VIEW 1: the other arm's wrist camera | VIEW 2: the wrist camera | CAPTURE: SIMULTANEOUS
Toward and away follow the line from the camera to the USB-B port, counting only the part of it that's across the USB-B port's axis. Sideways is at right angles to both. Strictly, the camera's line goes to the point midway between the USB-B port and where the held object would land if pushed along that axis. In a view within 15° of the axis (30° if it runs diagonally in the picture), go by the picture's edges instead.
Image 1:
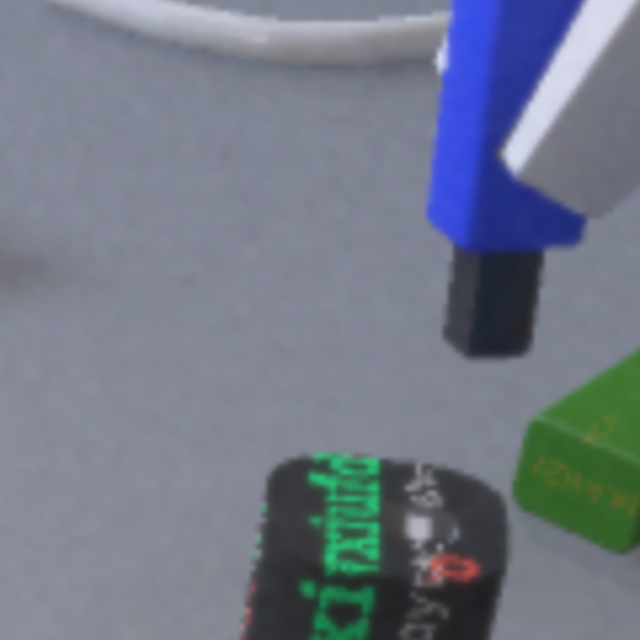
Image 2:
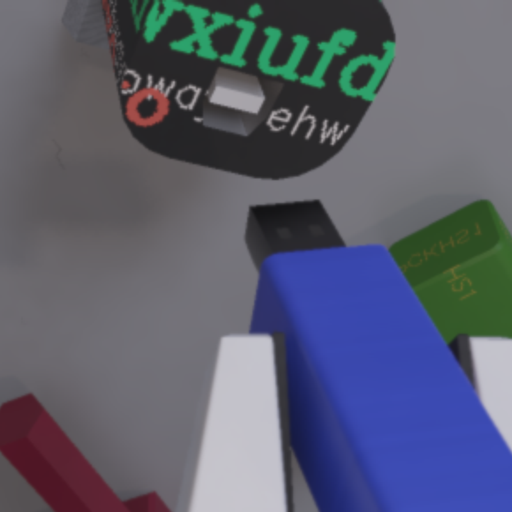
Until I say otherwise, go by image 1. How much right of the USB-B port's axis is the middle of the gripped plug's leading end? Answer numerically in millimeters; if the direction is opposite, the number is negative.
3.1

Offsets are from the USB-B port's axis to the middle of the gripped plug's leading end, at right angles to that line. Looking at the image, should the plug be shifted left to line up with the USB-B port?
Yes

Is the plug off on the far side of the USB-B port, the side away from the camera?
Yes

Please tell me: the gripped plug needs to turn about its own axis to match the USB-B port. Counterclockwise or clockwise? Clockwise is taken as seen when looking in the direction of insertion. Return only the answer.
clockwise

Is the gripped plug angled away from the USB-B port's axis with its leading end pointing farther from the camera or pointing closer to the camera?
closer

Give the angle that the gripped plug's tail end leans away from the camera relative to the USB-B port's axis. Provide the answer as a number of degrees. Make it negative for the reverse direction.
4
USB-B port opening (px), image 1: (420, 522)
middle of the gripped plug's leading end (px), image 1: (487, 348)
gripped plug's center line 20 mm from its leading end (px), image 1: (513, 155)
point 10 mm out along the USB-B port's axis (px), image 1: (439, 435)
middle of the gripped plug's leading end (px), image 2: (278, 228)
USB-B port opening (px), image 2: (238, 103)
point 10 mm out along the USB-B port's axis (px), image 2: (253, 151)
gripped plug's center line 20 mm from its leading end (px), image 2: (339, 346)
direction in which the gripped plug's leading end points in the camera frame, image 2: [-0.17, -0.71, 0.68]
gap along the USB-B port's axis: 19.0 mm
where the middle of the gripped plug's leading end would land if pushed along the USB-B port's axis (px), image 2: (247, 131)
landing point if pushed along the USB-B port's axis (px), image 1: (451, 514)

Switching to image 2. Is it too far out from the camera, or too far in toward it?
Too far out from the camera, 4.4 mm.

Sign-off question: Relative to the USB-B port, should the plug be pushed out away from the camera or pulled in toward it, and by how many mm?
In toward the camera, 4.4 mm
